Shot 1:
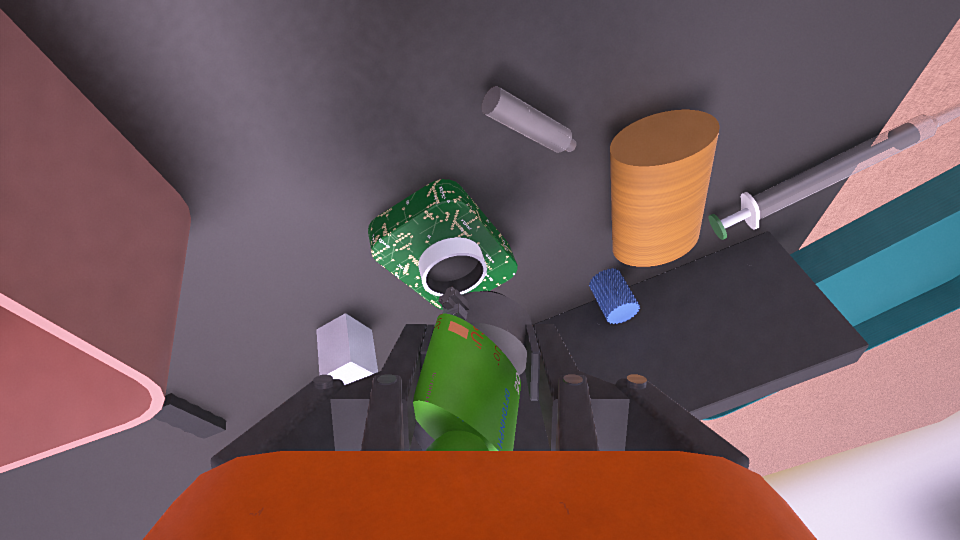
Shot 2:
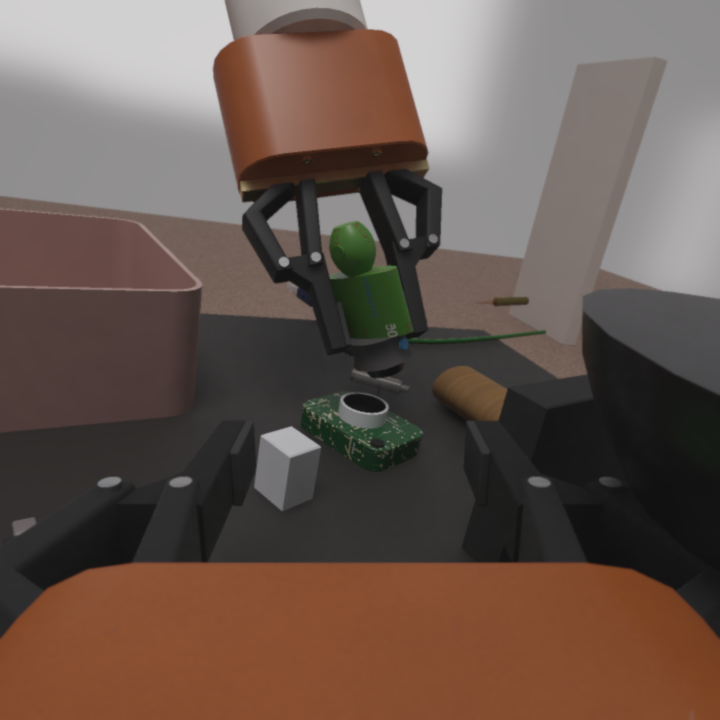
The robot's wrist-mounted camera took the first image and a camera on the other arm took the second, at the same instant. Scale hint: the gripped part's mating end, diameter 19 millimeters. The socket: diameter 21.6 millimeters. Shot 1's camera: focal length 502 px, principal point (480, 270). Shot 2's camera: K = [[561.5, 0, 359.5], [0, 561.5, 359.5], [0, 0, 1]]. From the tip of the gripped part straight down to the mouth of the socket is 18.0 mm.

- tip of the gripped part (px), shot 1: (490, 309)
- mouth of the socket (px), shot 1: (454, 275)
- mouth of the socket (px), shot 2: (364, 403)
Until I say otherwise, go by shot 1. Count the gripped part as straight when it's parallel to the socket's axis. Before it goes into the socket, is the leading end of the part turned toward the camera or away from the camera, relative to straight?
away
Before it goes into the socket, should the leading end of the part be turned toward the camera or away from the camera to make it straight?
toward
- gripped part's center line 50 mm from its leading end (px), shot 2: (359, 272)
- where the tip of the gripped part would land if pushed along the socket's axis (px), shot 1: (476, 270)
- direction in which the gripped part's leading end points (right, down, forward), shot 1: [0.16, -0.66, 0.73]
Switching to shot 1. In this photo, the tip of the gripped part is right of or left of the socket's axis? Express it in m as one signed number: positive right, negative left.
0.0082
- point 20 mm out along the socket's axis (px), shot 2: (371, 366)
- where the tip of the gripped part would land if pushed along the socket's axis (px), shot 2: (379, 403)
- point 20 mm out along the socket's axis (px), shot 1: (468, 319)
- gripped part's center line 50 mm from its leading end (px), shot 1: (463, 442)
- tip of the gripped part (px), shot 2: (386, 370)
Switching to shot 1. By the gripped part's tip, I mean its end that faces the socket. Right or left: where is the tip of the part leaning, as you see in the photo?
right
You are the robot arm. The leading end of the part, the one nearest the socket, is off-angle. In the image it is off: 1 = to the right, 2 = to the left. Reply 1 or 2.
1
